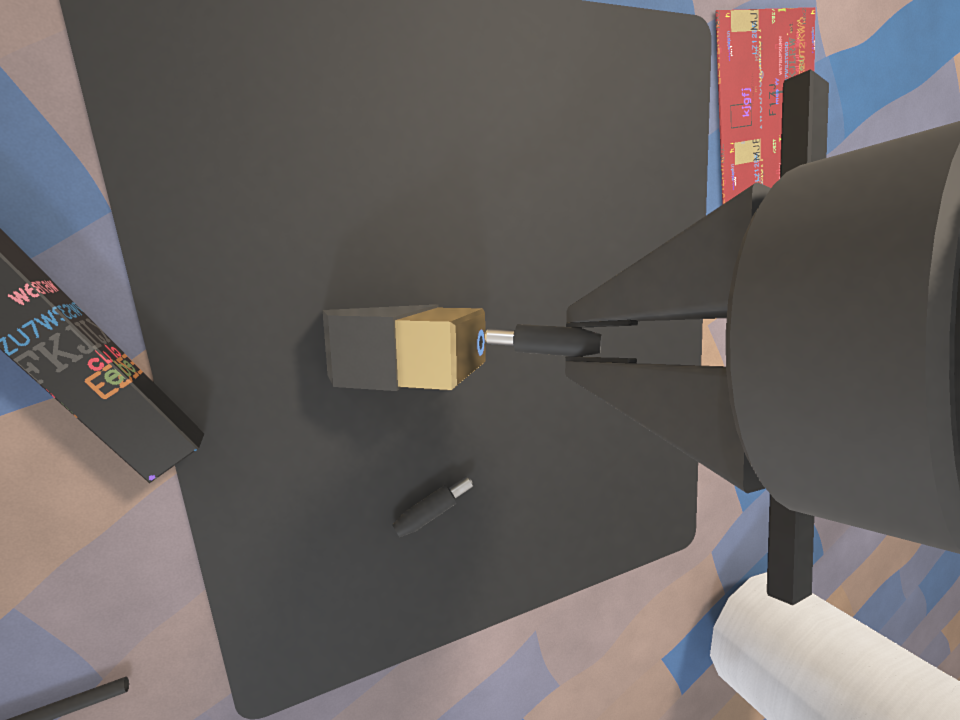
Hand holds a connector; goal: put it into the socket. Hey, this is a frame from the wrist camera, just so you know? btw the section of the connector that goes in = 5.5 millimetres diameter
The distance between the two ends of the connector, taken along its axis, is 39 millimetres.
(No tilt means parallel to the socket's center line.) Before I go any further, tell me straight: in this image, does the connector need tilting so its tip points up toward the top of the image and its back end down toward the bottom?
No
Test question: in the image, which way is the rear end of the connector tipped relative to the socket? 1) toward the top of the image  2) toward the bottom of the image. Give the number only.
2
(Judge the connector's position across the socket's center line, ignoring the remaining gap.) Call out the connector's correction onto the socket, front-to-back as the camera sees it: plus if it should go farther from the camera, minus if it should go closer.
+21 mm
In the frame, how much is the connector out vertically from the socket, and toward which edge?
3 mm, toward the top edge
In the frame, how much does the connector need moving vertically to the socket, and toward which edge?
3 mm, toward the bottom edge
